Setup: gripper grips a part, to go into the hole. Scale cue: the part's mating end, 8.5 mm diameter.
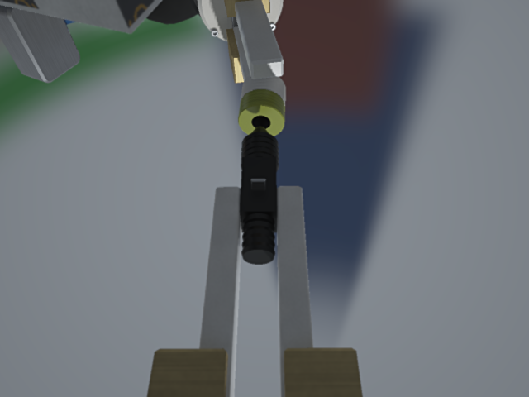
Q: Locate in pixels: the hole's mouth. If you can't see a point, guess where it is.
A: [261, 122]

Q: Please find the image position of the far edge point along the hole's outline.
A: [260, 129]

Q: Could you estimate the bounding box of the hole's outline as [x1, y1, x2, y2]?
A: [251, 115, 270, 129]

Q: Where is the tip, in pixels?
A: [260, 130]

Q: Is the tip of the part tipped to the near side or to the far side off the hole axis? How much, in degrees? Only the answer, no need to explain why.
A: Far side, 3 deg

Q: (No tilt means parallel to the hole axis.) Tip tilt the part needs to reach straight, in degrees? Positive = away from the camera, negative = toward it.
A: -3°

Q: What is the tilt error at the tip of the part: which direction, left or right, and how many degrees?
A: Left, 3°

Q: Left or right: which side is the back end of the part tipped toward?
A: Right

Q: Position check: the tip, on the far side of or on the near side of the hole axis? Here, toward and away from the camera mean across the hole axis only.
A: Near side

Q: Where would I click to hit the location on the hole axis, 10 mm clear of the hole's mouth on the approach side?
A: [259, 138]

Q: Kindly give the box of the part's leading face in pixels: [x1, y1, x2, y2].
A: [254, 126, 265, 134]

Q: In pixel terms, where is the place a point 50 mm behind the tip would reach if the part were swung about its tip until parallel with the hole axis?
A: [251, 225]

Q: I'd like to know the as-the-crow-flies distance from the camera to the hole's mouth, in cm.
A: 18.3 cm

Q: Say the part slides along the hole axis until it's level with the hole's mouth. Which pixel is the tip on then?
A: [261, 119]

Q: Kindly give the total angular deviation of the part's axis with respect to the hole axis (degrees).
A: 4 deg
